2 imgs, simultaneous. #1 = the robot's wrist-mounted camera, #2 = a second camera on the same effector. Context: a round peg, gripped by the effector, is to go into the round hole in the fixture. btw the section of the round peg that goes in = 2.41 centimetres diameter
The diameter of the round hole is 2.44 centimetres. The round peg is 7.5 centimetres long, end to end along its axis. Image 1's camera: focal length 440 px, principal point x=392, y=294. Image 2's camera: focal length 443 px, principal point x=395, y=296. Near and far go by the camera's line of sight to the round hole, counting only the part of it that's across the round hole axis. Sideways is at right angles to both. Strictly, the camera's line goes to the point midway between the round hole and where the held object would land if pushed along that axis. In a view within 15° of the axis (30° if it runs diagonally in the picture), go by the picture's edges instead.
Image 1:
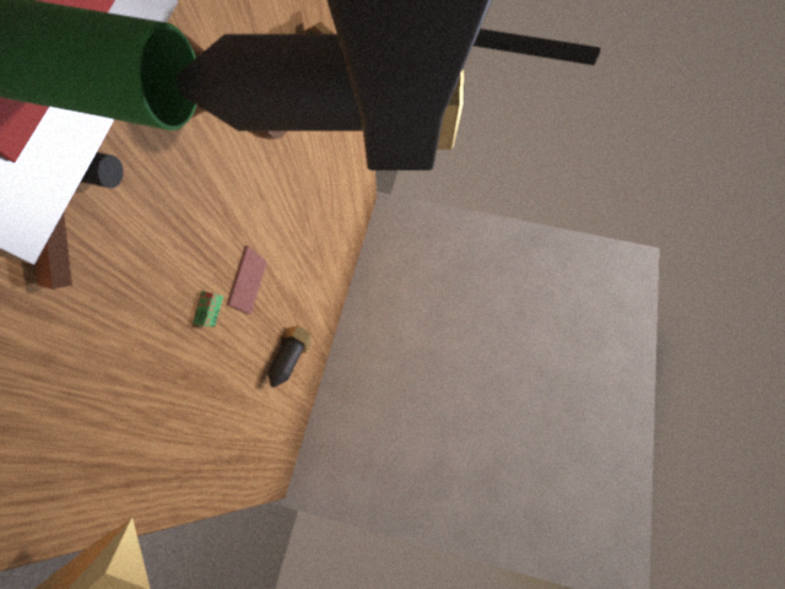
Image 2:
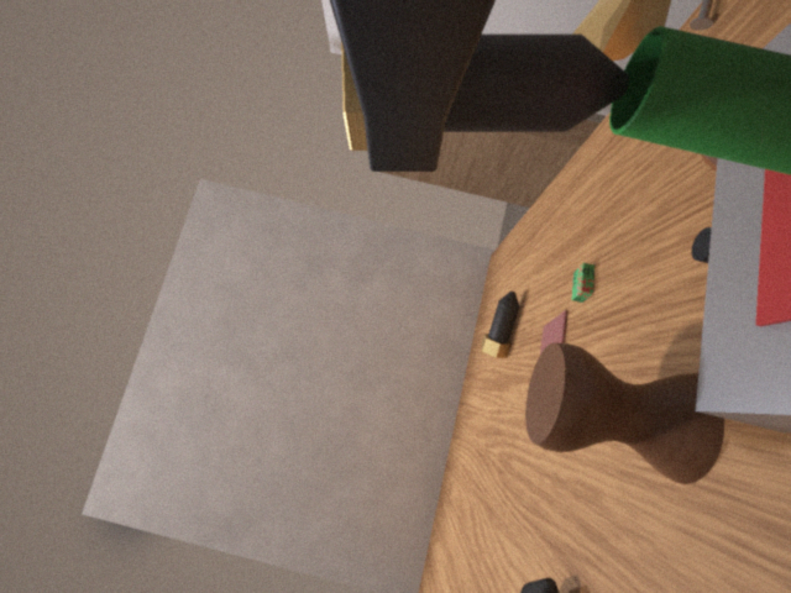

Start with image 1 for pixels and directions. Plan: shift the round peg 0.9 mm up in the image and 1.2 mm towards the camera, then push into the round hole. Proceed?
No. Swing the round peg's rear end 10° down in the image and 10° towards the camera, pivoting on its tip. Then make that move, and push it straight in.
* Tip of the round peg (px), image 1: x=181, y=84
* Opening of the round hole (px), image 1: x=171, y=79
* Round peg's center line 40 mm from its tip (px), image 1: x=326, y=84
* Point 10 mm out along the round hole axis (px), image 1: x=205, y=85
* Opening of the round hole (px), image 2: x=633, y=82
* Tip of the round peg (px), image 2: x=623, y=85
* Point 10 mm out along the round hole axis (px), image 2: x=597, y=74
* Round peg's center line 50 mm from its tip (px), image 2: x=440, y=85
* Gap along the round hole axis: 2.1 mm
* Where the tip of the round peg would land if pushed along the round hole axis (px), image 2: x=630, y=86
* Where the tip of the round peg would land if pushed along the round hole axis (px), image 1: x=174, y=83
